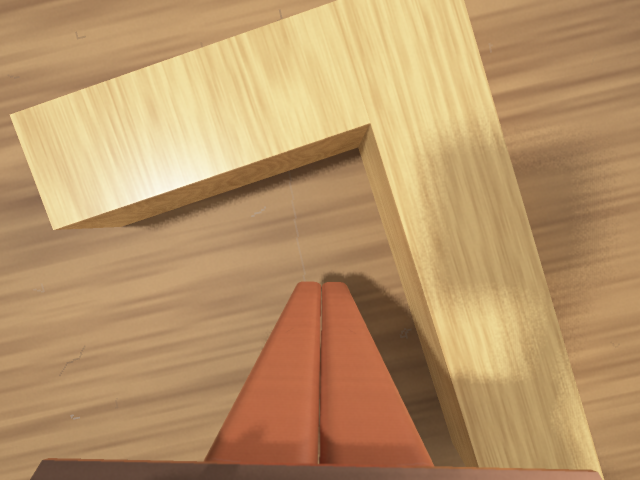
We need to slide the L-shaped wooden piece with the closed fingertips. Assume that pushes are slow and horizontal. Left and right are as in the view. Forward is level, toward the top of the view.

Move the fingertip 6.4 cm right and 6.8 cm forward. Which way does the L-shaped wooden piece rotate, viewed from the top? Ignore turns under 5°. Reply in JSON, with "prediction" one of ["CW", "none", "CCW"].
{"prediction": "CCW"}

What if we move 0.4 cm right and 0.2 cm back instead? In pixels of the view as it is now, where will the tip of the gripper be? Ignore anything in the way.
(333, 299)

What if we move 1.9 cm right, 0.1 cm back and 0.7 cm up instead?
(391, 300)

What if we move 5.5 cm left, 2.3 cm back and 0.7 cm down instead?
(150, 356)

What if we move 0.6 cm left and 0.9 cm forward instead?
(302, 259)
